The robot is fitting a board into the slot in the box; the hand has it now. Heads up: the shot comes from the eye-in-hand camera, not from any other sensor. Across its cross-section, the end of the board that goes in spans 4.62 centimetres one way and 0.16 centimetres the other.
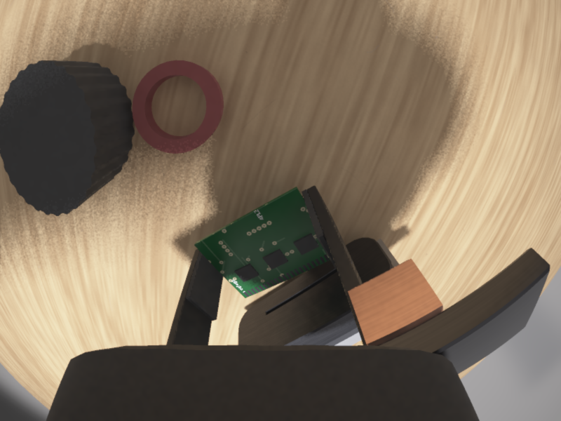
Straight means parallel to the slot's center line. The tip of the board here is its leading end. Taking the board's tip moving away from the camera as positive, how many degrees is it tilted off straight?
4°
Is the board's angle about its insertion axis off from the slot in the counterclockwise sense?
No.
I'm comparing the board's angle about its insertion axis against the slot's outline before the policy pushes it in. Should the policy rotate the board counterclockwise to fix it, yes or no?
Yes.
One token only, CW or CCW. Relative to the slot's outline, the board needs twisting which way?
CCW
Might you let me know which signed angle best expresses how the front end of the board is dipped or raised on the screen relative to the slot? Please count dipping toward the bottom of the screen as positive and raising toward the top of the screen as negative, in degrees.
+8°
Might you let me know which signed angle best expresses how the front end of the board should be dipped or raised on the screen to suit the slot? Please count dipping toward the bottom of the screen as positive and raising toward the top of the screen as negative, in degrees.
-8°
